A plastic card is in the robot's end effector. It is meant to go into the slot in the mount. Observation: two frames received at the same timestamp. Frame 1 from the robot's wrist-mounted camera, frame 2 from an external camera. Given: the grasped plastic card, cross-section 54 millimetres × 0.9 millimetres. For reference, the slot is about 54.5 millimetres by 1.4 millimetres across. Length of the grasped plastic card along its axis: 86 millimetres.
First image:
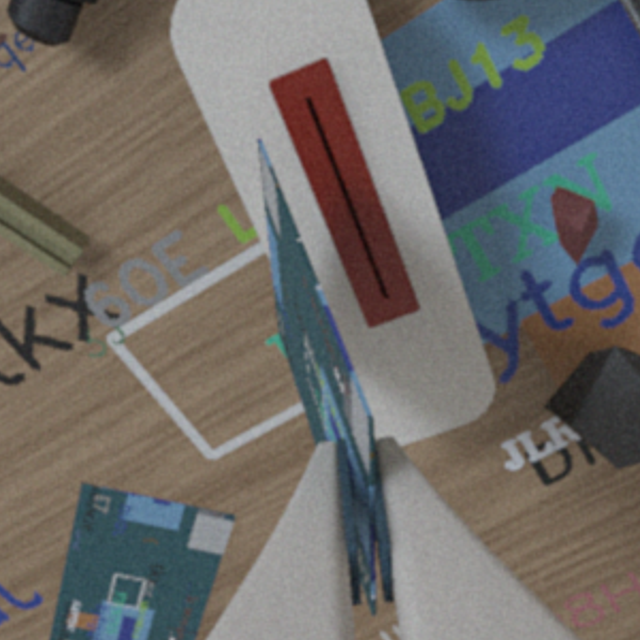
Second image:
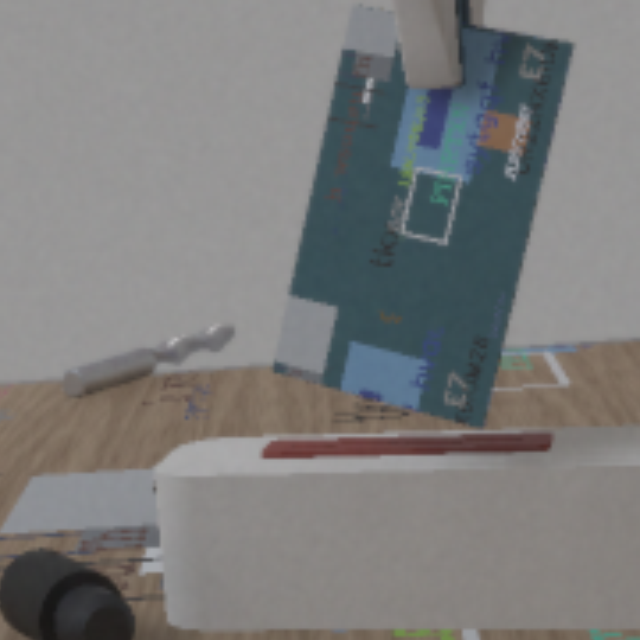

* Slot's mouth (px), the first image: (349, 204)
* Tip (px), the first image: (270, 243)
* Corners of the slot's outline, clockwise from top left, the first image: (306, 103), (312, 101), (387, 294), (382, 296)
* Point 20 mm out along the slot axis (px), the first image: (355, 236)
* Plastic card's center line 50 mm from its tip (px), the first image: (322, 388)
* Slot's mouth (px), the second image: (405, 442)
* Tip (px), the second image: (374, 399)
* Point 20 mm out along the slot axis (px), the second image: (400, 359)
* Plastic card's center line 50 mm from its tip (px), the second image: (424, 183)
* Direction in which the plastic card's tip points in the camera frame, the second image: [-0.20, 0.97, 0.16]
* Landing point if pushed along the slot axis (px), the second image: (378, 460)
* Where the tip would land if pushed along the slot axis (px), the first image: (270, 220)
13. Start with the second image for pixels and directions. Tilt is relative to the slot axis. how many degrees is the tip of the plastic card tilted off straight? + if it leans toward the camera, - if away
+4°
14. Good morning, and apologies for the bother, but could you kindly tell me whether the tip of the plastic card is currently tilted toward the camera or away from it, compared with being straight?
Toward
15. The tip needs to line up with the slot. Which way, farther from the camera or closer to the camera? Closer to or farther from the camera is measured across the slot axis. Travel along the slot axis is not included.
Farther
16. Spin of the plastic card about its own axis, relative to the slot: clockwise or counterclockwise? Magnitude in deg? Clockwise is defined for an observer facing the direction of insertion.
Clockwise, 17°
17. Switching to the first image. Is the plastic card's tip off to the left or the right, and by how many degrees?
The left, 11°
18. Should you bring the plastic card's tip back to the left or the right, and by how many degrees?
The right, 11°
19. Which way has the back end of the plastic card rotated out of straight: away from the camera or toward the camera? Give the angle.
Away from the camera, 13°
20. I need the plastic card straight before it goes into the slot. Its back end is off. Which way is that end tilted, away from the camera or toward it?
Away from the camera.
